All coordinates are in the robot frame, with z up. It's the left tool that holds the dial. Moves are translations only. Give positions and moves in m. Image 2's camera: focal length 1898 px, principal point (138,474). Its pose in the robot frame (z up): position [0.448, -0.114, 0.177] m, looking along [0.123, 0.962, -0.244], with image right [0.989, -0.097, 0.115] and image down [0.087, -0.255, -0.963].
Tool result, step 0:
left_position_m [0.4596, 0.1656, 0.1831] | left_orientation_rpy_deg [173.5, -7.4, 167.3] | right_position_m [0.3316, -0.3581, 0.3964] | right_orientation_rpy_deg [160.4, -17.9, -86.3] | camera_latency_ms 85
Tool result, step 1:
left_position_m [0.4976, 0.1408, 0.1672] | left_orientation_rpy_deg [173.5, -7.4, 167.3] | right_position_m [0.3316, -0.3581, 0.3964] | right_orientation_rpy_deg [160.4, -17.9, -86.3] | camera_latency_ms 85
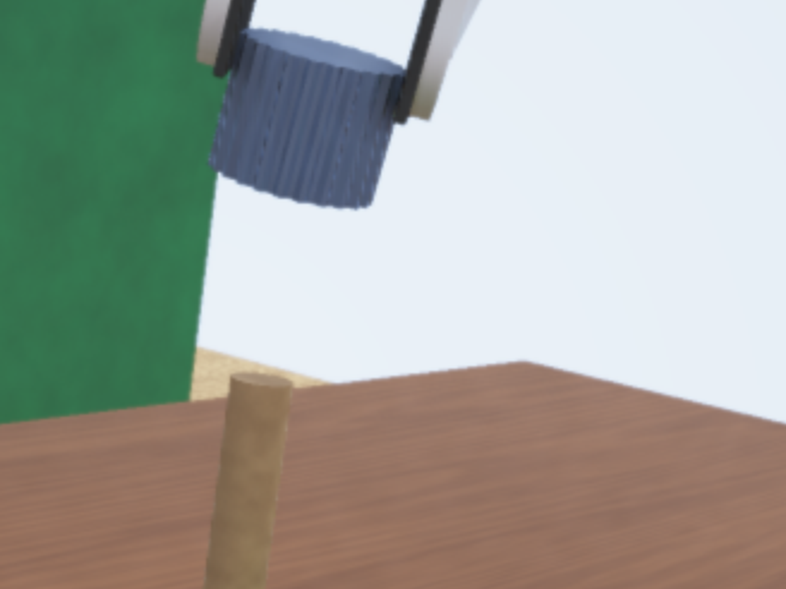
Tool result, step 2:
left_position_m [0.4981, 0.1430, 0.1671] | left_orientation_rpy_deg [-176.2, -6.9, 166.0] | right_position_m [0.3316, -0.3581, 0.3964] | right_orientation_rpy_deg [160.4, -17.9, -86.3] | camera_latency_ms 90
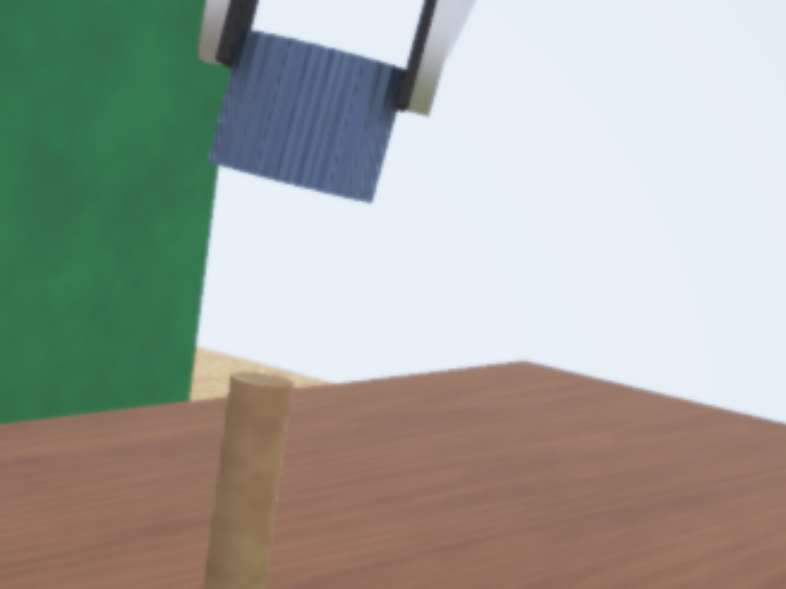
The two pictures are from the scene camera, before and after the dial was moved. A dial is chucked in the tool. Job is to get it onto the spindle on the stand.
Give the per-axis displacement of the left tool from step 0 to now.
[0.0385, -0.0226, -0.0160]
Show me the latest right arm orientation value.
[160.4, -17.9, -86.3]
